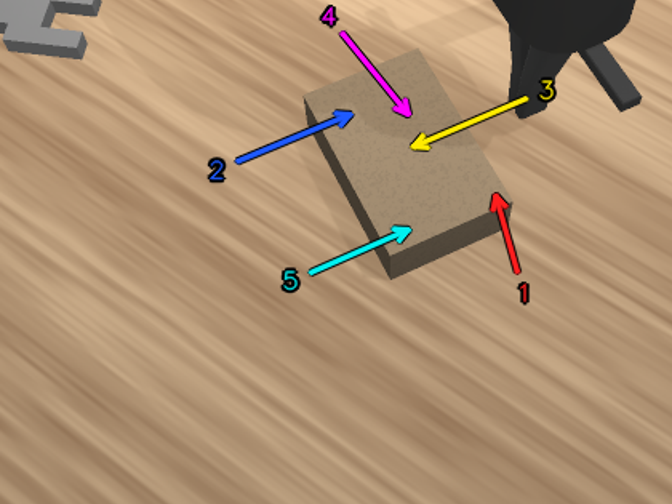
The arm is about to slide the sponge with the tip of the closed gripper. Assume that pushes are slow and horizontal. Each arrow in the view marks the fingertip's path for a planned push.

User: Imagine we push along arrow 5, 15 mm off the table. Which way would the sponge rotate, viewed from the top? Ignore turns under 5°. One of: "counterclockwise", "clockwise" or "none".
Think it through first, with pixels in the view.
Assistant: The push goes from (311, 272) to (408, 229).
In the view, it goes mostly right.
The center of mass is at (404, 160).
The push's line passes below the center of mass.
Pushing right, below the center of mass, turns it counterclockwise.
Answer: counterclockwise
